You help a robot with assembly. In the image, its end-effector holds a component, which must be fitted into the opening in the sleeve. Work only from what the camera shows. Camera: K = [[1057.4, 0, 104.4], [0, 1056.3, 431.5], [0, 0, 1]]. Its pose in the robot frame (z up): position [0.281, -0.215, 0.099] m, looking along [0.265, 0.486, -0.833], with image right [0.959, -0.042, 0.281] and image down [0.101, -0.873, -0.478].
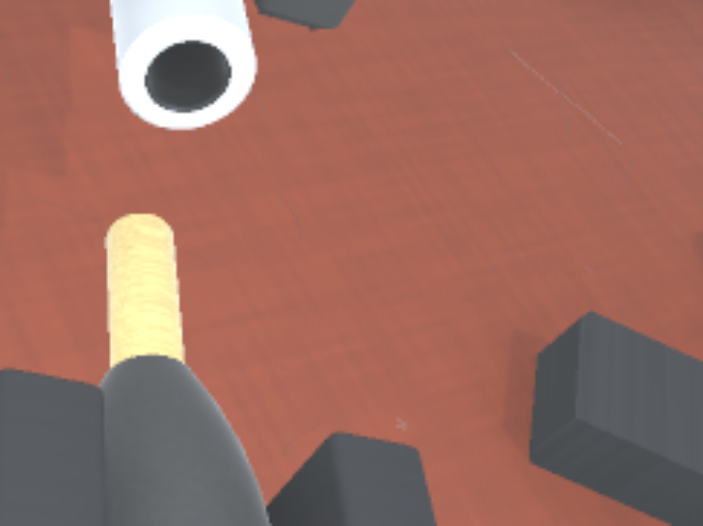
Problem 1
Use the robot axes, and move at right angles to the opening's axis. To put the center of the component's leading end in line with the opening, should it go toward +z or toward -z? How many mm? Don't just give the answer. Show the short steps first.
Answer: Move to the right ≈ 5.9 mm, along [0.91, 0.03, 0.42]
Move away from the viewer ≈ -8.1 mm, along [0.42, -0.07, -0.91]
z: 5.9 × 0.42 + -8.1 × -0.91 = 9.8 mm
Answer: +z, 9.8 mm
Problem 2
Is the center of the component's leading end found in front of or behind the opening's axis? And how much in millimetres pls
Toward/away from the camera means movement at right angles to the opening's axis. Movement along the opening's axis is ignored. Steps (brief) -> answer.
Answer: Tip at (139, 237), opening at (188, 77)
Gap along the axis ≈ 9.4 mm
Pushed straight in, it lands at (131, 161)
Its miss has a component of 73.4 px away from the viewer
Scale that way ≈ 9.04 px/mm
Offset = 73.4 / 9.04 = 8.1 mm
Answer: Behind, 8.1 mm
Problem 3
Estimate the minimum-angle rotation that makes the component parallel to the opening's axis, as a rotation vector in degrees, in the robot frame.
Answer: [1, 0, 3]
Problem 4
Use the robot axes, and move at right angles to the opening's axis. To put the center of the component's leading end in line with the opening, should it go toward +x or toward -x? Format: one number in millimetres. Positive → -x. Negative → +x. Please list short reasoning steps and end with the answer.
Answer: Move to the right ≈ 5.9 mm, along [0.91, 0.03, 0.42]
Move away from the viewer ≈ -8.1 mm, along [0.42, -0.07, -0.91]
x: 5.9 × 0.91 + -8.1 × 0.42 = 2.0 mm
Answer: -2.0
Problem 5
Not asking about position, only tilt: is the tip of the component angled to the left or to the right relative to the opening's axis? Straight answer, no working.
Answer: Right
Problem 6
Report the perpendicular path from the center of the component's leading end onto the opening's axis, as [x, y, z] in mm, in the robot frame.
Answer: [2.0, 0.8, 9.8]
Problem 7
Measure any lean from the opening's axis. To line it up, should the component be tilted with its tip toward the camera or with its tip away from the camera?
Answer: Tilt it 2° with its tip toward the camera.
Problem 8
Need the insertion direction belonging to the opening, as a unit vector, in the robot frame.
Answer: [0.00, 1.00, -0.08]
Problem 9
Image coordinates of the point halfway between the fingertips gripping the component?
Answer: (151, 504)
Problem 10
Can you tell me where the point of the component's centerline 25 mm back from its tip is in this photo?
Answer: (154, 481)
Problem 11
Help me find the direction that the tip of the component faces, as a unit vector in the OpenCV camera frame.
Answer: [-0.02, -0.81, 0.58]
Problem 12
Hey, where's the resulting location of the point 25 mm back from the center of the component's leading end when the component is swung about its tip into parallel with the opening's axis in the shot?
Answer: (168, 487)
